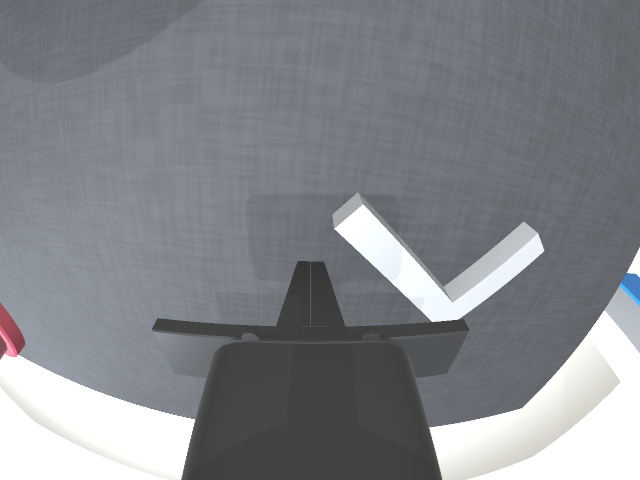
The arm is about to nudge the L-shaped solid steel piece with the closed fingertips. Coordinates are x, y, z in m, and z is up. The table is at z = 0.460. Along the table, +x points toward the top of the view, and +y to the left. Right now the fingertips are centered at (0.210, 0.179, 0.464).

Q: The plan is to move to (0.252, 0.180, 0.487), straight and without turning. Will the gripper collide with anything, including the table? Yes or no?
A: No

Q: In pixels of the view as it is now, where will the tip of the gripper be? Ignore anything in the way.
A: (305, 200)
